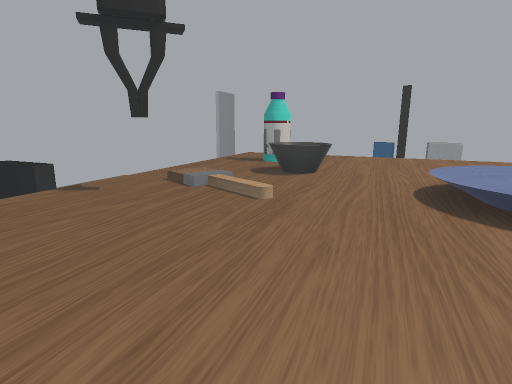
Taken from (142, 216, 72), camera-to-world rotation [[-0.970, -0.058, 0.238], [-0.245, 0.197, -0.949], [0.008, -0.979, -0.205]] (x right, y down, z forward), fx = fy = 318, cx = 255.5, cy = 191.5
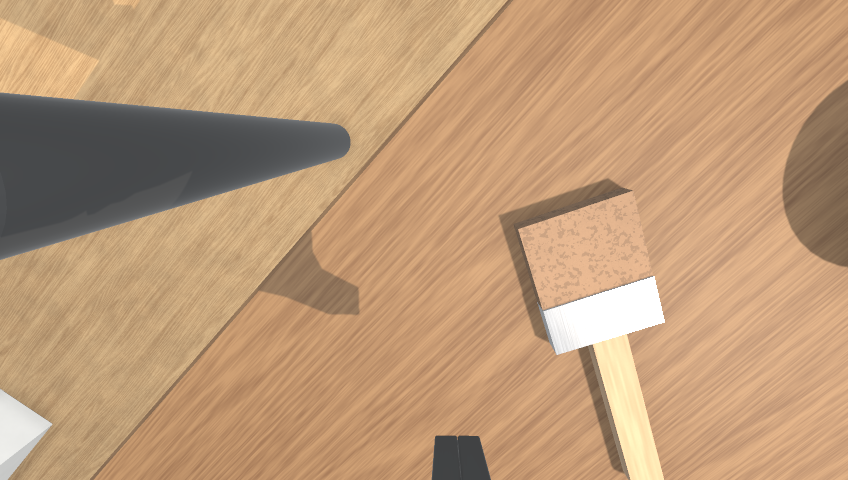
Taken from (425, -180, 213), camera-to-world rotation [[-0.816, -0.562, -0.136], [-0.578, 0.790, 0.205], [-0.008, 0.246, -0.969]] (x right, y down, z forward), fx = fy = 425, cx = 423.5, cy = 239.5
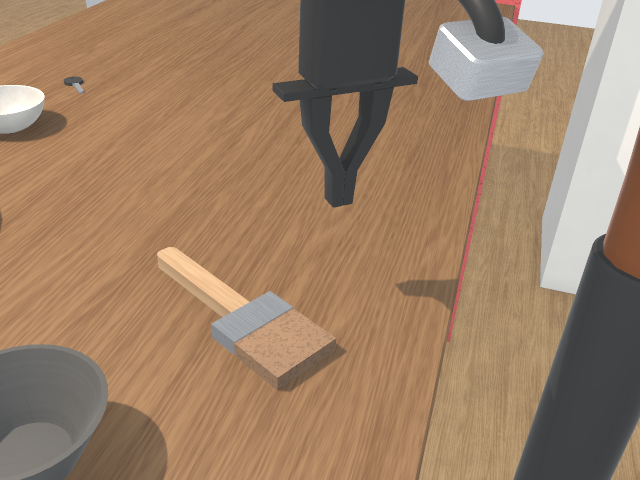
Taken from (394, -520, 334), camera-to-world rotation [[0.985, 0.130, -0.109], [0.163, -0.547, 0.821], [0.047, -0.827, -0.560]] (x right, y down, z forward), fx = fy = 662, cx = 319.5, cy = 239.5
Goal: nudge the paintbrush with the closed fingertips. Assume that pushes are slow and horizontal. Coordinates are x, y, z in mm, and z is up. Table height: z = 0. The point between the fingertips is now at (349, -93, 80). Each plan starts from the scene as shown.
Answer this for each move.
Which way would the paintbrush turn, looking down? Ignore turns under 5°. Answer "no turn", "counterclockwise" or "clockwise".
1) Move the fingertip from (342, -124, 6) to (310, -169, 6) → clockwise
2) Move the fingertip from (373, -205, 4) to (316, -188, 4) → clockwise
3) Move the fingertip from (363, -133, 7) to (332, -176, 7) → clockwise
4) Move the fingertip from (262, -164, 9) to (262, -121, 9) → clockwise
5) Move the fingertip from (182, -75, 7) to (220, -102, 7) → no turn
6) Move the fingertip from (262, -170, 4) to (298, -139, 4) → clockwise
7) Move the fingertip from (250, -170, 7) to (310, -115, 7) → clockwise
